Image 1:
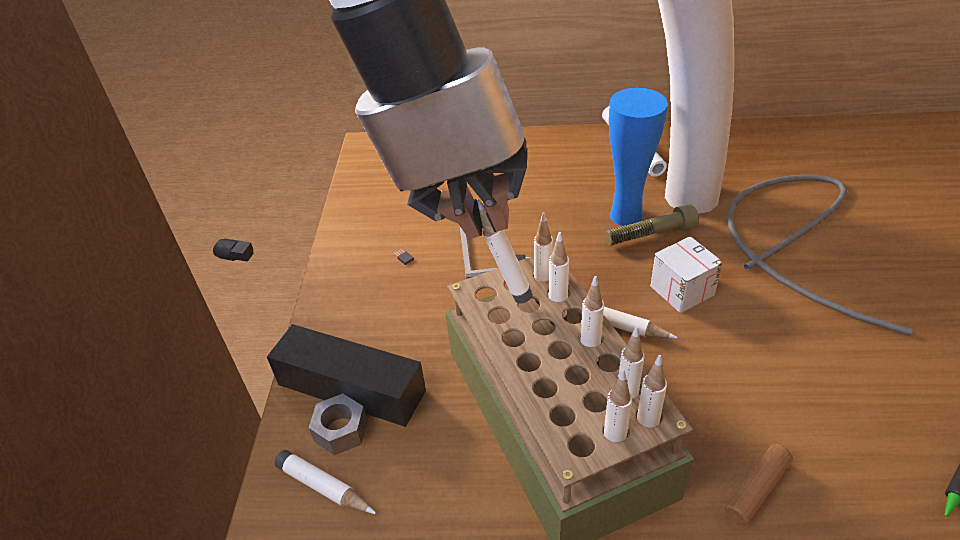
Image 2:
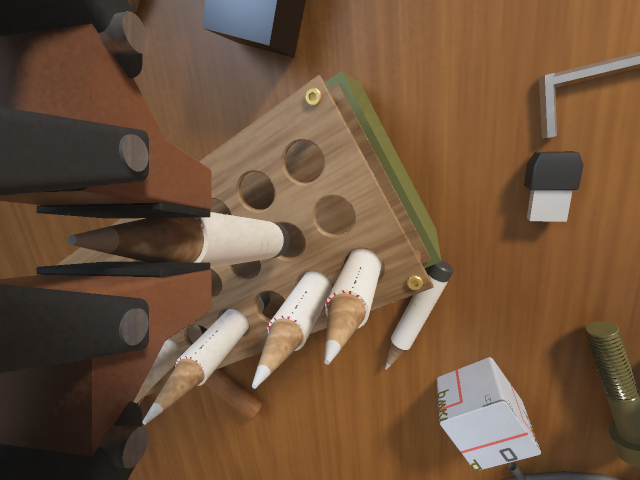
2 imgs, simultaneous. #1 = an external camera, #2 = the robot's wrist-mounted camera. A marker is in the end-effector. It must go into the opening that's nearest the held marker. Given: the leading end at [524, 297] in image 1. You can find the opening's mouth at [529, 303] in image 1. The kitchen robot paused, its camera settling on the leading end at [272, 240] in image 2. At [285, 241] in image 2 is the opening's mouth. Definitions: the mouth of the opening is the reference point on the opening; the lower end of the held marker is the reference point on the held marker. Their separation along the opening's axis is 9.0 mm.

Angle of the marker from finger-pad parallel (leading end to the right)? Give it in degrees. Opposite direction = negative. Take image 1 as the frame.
0
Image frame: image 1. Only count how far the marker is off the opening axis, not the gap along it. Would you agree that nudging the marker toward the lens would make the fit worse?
Yes
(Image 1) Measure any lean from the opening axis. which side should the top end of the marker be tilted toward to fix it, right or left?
right
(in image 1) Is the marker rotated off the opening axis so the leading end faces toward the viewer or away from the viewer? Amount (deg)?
toward, 6 degrees
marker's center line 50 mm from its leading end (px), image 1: [500, 246]
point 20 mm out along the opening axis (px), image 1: [528, 285]
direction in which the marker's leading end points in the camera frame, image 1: [0.37, 0.74, 0.56]
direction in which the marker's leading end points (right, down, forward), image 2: [0.19, 0.00, 0.98]
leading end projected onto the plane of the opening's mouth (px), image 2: [281, 233]
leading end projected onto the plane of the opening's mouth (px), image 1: [524, 305]
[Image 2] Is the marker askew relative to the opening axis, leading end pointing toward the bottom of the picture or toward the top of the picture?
down
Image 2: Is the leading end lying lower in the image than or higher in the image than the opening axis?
higher
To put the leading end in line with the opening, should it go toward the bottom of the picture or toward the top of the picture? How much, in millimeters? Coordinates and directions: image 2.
down, 4 mm
